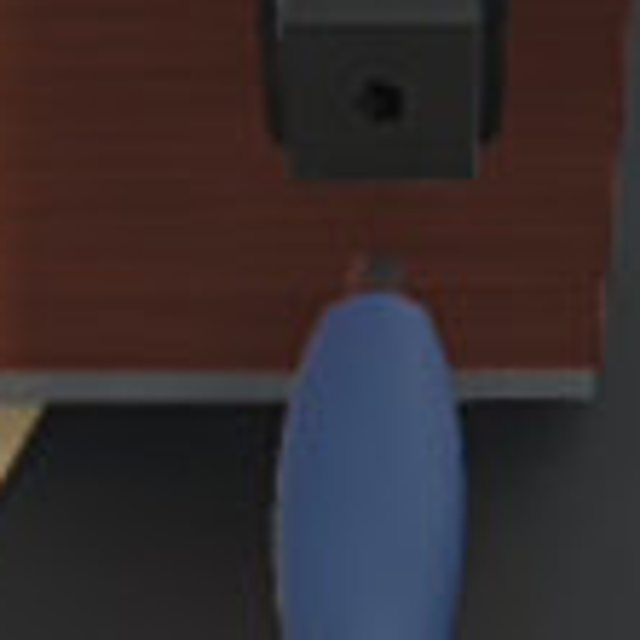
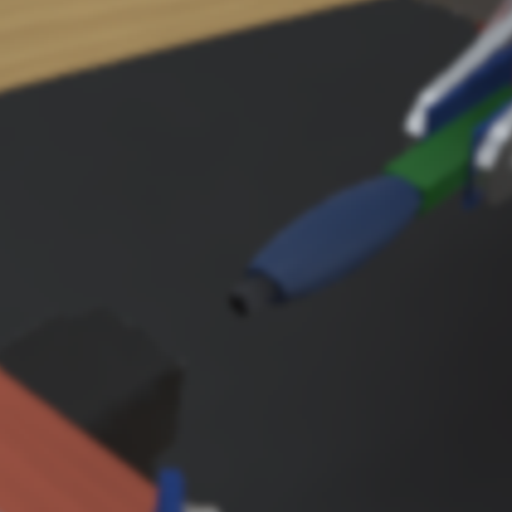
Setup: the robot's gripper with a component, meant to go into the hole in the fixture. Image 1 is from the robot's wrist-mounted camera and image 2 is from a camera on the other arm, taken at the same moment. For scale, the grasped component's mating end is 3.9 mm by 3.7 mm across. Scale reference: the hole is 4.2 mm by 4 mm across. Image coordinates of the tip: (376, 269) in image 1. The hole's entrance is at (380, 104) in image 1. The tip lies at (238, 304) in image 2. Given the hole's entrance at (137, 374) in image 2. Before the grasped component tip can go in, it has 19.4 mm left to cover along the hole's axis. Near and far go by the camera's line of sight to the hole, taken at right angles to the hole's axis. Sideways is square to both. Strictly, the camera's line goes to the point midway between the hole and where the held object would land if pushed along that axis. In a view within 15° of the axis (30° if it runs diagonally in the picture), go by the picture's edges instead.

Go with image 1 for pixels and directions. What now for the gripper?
It's lined up and straight, so push it straight in.

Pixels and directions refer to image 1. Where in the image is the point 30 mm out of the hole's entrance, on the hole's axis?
(373, 374)

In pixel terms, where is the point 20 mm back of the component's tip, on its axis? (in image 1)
(370, 475)

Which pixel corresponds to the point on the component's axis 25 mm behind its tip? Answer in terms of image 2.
(351, 227)

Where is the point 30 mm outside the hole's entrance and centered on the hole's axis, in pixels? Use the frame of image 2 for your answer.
(288, 270)

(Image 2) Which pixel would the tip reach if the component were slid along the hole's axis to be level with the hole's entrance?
(137, 373)

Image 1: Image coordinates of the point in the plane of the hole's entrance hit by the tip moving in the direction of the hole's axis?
(380, 103)
